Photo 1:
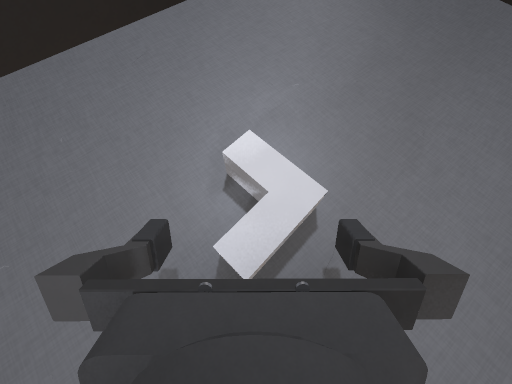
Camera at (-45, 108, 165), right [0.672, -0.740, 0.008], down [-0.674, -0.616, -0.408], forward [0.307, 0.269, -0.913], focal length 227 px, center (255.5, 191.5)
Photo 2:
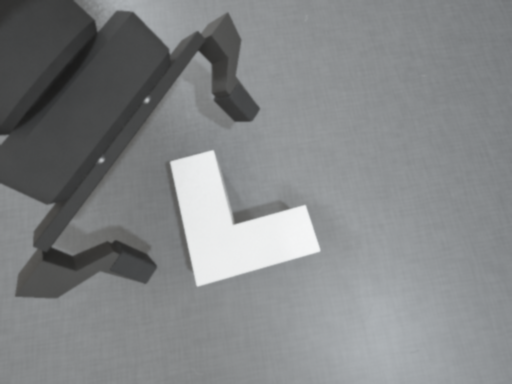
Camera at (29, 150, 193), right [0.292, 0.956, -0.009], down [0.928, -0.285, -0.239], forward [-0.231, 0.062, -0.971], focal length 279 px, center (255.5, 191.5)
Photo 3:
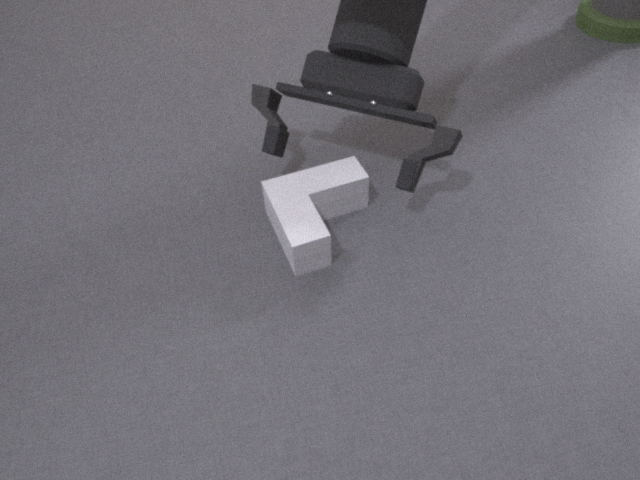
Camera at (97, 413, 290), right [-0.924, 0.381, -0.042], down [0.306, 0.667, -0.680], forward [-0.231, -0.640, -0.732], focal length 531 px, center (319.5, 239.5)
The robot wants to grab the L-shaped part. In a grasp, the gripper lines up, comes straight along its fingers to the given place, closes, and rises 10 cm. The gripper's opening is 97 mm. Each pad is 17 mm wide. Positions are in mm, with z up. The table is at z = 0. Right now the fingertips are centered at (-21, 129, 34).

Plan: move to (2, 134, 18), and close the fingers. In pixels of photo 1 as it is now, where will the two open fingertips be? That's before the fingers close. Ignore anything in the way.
(200, 209) and (342, 209)

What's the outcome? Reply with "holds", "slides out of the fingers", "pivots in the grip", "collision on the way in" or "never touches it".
holds

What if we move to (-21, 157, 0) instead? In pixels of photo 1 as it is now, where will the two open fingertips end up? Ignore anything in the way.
(162, 220) and (291, 219)

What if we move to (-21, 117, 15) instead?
(192, 253) and (342, 252)
